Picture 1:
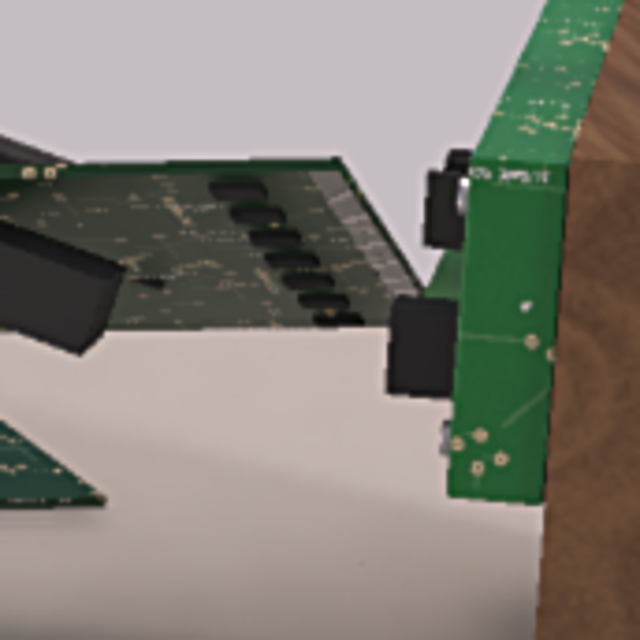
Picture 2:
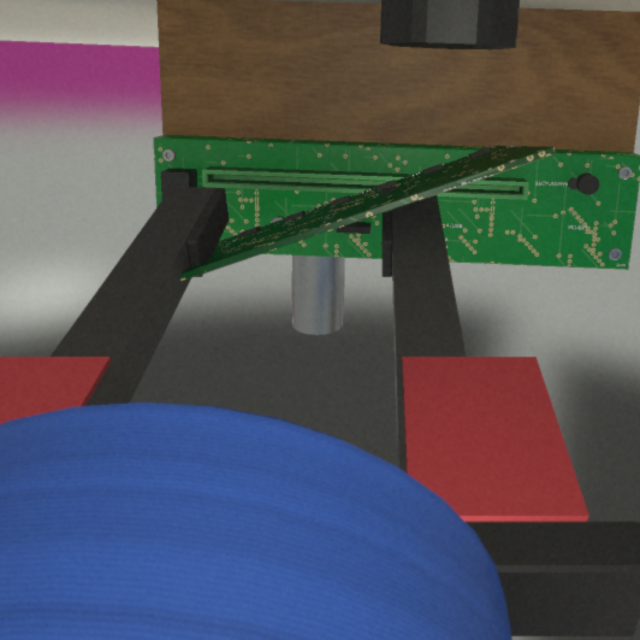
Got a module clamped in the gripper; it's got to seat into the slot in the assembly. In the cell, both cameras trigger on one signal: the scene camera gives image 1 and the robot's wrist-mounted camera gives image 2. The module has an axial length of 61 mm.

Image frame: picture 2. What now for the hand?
Tilt the module's rear end 2° left and 6° down in the image, pivoting on its leading end. Turn it 21° clockwise, as seen from its rear end. Move the module 5 mm right and 4 mm up in the image. Then slide it straight in.
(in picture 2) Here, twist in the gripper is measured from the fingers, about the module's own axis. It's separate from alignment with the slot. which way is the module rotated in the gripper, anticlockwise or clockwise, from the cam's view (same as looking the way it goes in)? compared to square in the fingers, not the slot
anticlockwise
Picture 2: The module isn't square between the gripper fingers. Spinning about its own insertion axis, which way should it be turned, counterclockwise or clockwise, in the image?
clockwise
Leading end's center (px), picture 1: [396, 248]
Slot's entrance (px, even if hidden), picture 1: [439, 277]
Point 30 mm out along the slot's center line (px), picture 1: [202, 256]
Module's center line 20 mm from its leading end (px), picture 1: [237, 251]
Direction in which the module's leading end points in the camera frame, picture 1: [0.98, -0.03, -0.17]
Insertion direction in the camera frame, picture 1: [0.99, 0.08, -0.13]
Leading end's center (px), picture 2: [345, 200]
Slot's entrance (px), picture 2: [364, 184]
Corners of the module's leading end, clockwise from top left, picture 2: [202, 246], [489, 148], [491, 153], [204, 251]
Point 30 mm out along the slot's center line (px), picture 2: [356, 204]
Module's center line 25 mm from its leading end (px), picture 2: [339, 208]
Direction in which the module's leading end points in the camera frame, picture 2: [0.00, -0.10, 0.99]
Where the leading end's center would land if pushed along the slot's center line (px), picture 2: [347, 196]
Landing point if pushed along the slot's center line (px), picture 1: [438, 252]
